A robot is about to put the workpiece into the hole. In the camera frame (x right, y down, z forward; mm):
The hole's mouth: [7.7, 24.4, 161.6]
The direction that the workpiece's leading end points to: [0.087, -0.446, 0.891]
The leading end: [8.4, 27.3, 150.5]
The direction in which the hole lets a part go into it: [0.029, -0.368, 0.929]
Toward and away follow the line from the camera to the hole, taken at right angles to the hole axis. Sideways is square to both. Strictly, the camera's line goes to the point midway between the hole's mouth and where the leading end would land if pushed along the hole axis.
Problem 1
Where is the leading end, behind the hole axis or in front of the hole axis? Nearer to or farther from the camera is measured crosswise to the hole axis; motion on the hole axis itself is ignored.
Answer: In front
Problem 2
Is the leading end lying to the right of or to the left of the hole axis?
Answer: Right
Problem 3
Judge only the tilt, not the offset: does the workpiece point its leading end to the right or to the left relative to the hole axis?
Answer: Right
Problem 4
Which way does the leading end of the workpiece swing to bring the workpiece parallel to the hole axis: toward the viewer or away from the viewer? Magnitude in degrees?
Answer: Away, 5 degrees
